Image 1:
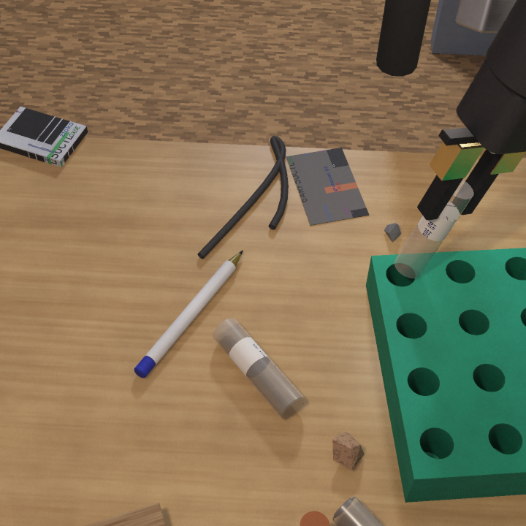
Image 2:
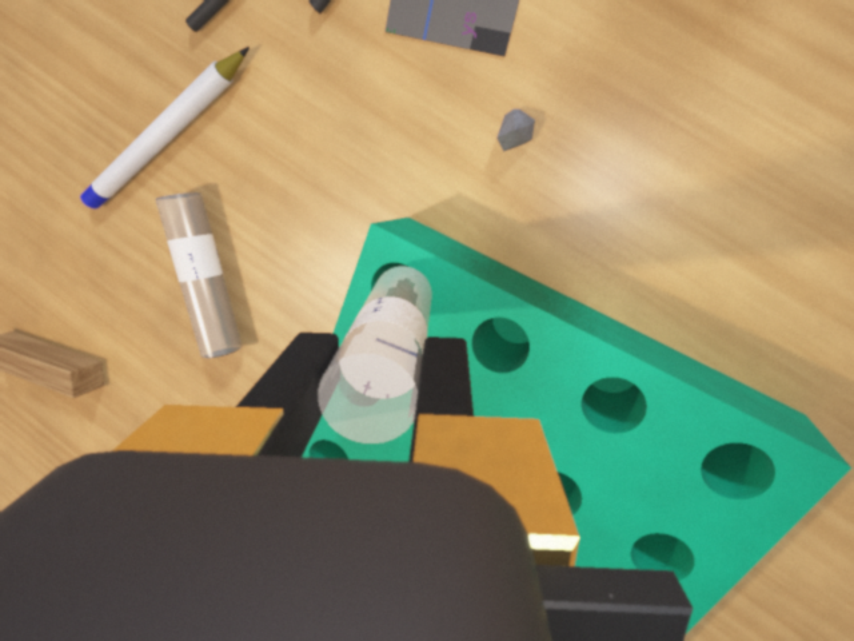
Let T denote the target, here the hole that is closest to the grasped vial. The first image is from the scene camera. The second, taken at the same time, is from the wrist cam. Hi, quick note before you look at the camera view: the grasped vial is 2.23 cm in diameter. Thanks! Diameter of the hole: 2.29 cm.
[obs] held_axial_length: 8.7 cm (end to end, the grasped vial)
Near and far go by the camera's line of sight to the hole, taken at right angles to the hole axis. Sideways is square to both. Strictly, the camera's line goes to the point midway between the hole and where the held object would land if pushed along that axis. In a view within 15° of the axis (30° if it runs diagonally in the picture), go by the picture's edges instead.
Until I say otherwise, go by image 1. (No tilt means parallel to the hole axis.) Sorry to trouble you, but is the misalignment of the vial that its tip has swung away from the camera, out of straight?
No
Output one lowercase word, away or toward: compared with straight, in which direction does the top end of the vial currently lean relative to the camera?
away
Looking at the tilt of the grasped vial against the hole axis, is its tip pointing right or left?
left
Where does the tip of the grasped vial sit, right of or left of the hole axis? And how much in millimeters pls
right, 3.8 mm
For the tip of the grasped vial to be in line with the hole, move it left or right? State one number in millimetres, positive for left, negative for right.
3.8
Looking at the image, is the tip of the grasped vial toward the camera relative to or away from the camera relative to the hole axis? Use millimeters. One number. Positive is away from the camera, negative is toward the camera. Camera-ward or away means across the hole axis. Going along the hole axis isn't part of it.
3.8
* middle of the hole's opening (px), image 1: (400, 274)
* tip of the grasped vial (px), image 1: (407, 268)
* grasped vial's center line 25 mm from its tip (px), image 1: (421, 246)
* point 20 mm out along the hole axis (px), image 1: (404, 259)
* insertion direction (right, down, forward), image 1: [-0.01, 0.61, 0.80]
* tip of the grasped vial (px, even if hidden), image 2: (403, 293)
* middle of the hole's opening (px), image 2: (396, 290)
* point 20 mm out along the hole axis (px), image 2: (374, 301)
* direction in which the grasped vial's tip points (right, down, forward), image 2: [0.03, -0.34, 0.94]
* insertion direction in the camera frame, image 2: [0.33, -0.28, 0.90]
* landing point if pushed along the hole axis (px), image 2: (408, 291)
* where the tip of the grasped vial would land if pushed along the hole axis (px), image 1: (406, 272)
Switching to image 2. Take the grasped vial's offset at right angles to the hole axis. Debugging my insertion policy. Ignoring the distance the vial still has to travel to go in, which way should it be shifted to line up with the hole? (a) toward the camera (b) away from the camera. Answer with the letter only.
b
